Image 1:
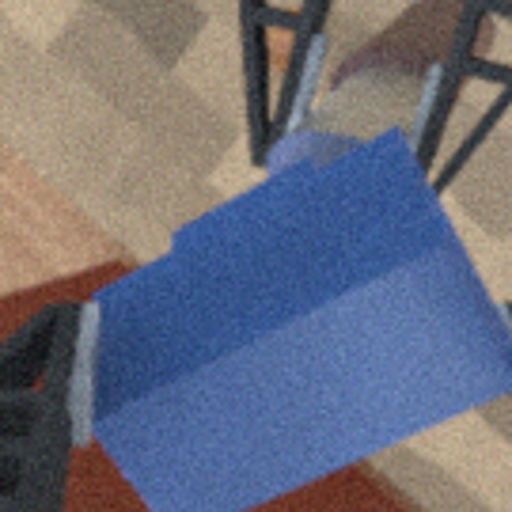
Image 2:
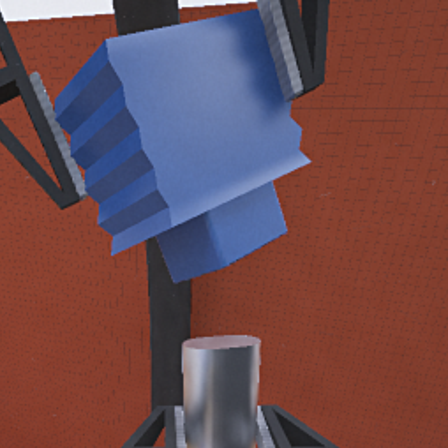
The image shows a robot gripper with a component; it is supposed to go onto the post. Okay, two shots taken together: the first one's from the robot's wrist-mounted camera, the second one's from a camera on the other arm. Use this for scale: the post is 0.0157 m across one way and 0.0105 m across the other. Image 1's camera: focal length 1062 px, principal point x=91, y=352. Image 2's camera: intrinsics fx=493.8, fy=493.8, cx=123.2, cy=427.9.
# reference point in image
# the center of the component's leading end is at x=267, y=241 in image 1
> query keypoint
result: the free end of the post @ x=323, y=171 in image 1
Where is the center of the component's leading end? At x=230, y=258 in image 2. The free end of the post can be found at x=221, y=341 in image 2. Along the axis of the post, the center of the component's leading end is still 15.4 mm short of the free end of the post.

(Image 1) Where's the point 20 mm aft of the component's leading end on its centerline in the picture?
x=281, y=318

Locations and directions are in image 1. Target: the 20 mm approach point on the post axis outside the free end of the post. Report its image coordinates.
x=285, y=215

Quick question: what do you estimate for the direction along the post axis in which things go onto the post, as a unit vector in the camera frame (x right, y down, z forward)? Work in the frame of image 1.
[0.41, -0.40, 0.82]

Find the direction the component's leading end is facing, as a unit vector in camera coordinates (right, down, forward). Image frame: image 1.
[0.07, -0.51, 0.86]

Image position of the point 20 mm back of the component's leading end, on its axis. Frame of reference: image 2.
x=194, y=155

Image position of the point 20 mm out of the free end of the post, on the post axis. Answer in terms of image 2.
x=223, y=235

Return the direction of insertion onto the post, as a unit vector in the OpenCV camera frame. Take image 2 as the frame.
[0.06, 0.92, 0.39]

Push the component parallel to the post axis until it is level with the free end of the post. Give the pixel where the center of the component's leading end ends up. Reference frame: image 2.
x=228, y=335

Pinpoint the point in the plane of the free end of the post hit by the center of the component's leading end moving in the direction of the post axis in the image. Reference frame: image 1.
x=298, y=206

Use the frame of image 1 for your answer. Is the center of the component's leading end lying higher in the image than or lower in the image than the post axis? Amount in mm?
Lower, 5.1 mm

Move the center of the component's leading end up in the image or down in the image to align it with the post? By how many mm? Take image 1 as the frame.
Up, 5.1 mm

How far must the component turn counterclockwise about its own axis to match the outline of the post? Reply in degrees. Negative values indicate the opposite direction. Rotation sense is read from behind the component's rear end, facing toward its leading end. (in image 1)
-31

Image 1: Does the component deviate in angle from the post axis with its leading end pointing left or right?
Left

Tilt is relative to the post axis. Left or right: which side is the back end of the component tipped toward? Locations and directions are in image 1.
Right

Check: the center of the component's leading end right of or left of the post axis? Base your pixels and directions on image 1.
Left

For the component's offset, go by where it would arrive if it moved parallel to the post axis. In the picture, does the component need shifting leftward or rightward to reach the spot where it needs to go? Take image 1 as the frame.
It needs shifting rightward.

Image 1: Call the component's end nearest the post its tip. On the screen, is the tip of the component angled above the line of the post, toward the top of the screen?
Yes

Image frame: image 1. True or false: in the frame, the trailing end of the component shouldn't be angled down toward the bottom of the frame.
True

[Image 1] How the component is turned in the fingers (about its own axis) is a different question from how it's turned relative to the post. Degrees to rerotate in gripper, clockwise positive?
+31°

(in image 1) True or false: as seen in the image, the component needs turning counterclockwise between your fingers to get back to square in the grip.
False
